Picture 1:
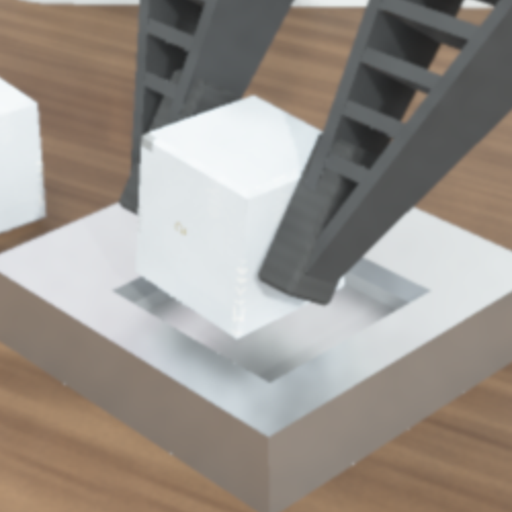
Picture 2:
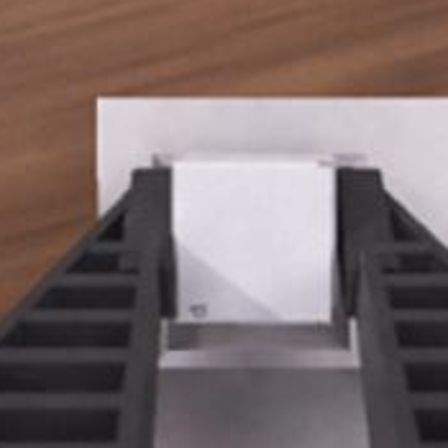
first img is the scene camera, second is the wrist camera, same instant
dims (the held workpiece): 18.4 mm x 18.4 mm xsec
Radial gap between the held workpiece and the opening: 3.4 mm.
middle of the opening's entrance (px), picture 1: (271, 290)
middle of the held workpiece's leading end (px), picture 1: (239, 282)
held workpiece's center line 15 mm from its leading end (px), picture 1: (248, 178)
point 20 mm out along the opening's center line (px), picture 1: (271, 151)
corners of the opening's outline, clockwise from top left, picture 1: (132, 290), (273, 222), (410, 290), (270, 370)
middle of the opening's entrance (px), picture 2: (259, 260)
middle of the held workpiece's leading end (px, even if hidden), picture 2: (261, 222)
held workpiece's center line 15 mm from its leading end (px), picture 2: (255, 237)
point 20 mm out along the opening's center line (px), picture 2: (264, 280)
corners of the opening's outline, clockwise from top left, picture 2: (165, 167), (353, 167), (352, 353), (166, 353)
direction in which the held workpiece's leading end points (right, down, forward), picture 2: [0.08, -0.09, 0.99]
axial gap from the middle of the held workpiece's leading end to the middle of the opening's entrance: 3.4 mm
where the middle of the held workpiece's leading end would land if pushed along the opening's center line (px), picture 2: (261, 220)
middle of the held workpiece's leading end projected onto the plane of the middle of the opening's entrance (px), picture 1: (239, 306)
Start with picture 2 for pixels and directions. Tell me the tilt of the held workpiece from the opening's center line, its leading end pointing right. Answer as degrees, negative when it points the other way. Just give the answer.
+4
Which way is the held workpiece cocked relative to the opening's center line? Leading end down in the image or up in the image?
up
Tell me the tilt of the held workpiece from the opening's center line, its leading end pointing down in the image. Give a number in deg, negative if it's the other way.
-3
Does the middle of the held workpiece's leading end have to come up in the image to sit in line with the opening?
no
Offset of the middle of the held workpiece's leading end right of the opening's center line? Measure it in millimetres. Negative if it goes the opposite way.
+0.2
